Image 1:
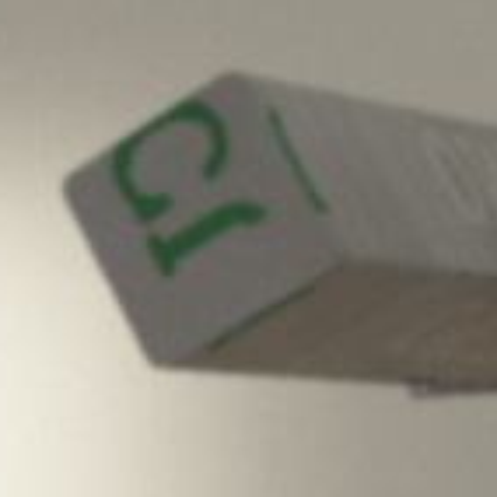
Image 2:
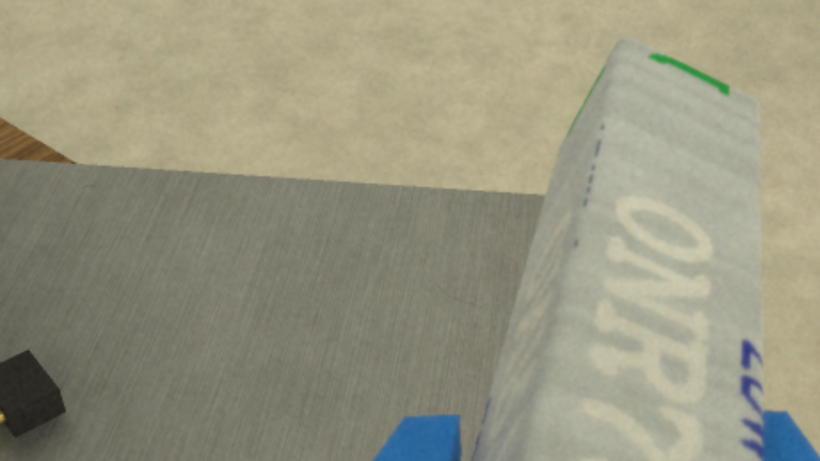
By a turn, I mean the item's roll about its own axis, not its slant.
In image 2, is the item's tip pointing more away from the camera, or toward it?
away
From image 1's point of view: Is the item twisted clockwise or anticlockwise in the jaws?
anticlockwise
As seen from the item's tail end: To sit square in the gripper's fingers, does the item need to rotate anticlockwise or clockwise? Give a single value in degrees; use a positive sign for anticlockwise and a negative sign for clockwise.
25
